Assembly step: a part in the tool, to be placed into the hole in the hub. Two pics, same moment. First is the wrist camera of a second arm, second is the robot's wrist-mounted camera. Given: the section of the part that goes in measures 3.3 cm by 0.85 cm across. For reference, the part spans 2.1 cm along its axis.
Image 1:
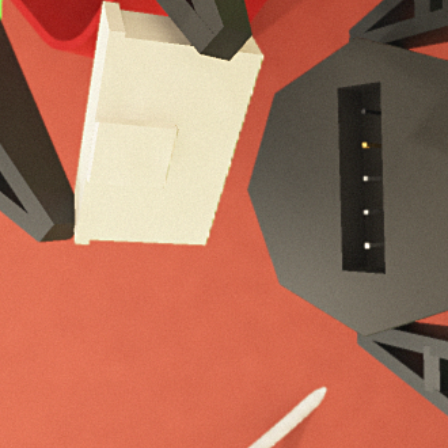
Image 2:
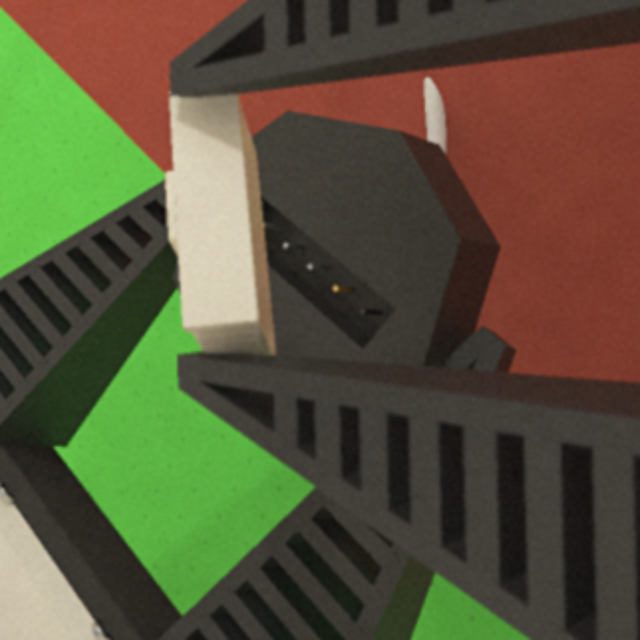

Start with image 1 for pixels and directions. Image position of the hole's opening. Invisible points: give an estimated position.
(360, 178)
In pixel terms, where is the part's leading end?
(226, 142)
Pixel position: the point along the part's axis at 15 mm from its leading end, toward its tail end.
(127, 134)
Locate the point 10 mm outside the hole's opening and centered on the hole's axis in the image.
(328, 178)
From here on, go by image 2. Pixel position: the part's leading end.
(236, 258)
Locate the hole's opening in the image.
(305, 265)
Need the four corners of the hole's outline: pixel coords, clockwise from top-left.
(253, 190), (396, 308), (362, 349), (226, 228)
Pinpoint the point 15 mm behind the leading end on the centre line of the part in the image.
(218, 215)
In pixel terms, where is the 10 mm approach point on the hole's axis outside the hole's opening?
(274, 261)
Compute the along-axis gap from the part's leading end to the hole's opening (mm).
31.4
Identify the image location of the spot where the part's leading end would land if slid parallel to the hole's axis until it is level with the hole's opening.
(340, 271)
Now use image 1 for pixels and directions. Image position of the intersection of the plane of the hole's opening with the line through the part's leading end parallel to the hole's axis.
(344, 148)
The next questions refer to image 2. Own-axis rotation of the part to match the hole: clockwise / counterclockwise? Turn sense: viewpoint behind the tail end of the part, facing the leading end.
counterclockwise
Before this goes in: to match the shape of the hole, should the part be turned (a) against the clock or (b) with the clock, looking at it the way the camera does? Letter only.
a
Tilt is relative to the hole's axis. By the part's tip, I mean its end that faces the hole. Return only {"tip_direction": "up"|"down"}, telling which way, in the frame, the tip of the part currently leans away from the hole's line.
{"tip_direction": "down"}
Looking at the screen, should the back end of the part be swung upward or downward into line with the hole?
downward
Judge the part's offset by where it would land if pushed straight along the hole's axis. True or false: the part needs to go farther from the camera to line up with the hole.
True
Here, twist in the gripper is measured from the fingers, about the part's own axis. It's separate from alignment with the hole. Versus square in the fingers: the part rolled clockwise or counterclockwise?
counterclockwise
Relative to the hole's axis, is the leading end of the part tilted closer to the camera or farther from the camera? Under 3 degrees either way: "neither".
farther
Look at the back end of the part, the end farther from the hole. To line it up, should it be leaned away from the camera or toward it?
Away
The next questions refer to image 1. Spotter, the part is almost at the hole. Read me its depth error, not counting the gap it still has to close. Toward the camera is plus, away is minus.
-3.5 mm
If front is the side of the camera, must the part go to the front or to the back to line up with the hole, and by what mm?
To the front, 3.5 mm.
